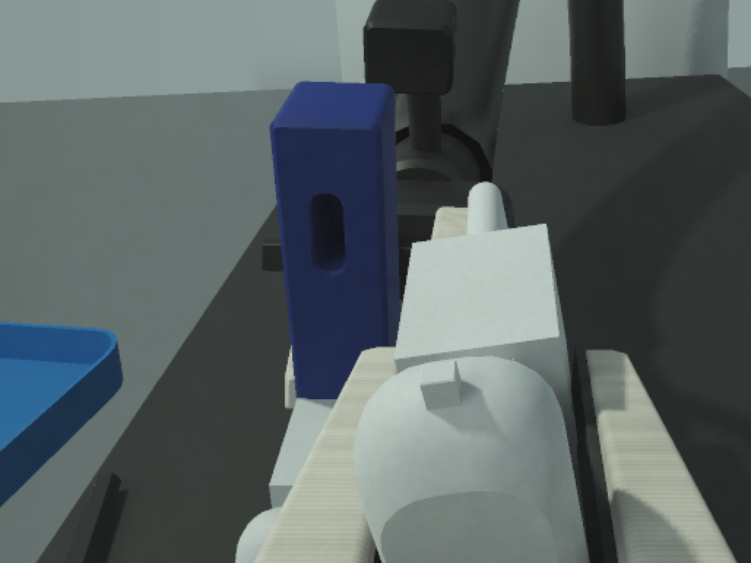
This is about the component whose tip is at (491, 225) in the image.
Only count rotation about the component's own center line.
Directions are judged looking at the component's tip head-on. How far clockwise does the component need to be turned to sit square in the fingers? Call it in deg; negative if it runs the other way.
-11
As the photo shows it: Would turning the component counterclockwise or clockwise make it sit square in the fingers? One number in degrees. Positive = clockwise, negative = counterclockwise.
11
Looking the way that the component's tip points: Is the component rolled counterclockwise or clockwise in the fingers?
counterclockwise
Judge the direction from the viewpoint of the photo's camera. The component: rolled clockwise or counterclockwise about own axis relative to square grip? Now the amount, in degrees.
counterclockwise, 11°
